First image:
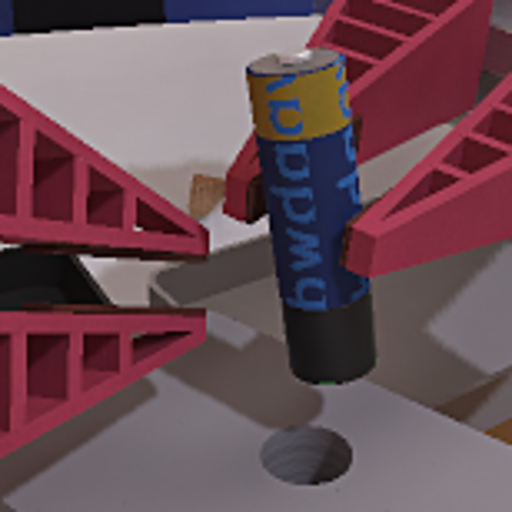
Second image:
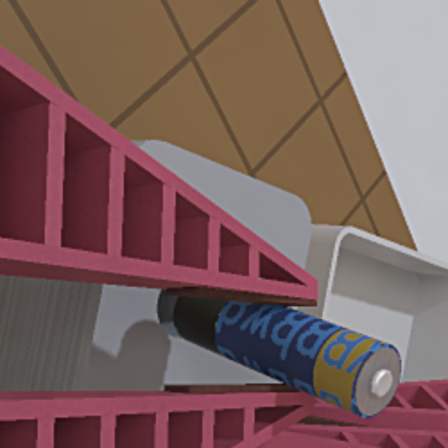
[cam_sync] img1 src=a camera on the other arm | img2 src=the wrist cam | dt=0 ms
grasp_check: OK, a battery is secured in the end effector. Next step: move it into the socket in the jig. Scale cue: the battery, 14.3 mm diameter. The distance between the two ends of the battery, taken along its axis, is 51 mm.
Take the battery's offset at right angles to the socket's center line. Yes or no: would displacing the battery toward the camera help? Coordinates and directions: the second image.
No

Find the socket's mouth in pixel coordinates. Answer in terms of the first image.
(306, 454)

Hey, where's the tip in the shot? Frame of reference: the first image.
(334, 363)

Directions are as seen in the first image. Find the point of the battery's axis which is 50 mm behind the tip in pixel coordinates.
(293, 60)

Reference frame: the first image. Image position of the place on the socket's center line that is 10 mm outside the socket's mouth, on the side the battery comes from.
(307, 405)

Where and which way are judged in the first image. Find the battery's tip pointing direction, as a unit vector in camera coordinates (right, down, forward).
[0.16, 0.90, 0.41]

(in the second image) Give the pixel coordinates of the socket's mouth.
(182, 305)

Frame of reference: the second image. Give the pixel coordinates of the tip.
(197, 309)

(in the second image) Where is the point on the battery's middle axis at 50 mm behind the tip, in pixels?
(378, 381)

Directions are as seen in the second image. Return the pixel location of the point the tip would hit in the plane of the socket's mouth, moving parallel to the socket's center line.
(156, 303)

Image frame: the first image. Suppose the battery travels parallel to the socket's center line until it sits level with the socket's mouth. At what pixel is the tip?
(331, 430)
